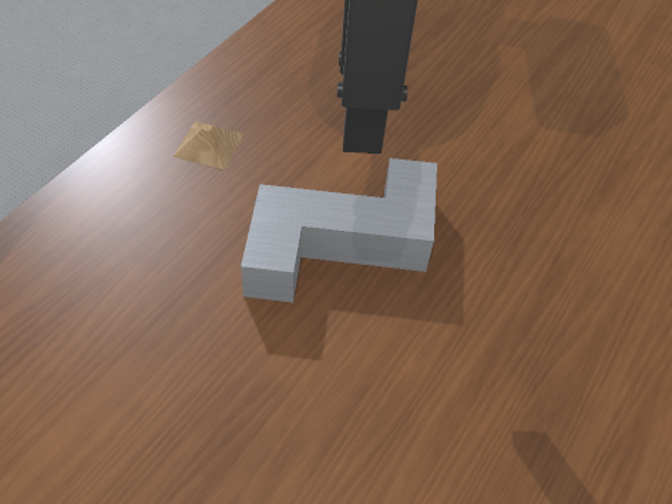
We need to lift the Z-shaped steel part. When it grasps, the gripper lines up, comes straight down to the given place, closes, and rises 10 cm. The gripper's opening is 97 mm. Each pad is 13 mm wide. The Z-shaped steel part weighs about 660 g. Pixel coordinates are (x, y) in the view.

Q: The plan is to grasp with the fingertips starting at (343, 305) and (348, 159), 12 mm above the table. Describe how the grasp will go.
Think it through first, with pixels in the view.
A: Way in: clear.
The fingers overlap it by 11 mm from their tips.
Width at the pads: 24 mm
Once gripped, the pads press on it head-on.
Weight: about 660 g
Center of mass: (342, 228), 2 mm horizontally from the middle of where it's gripped
The pads can hold that.
Answer: It's held firmly, and lifts cleanly.
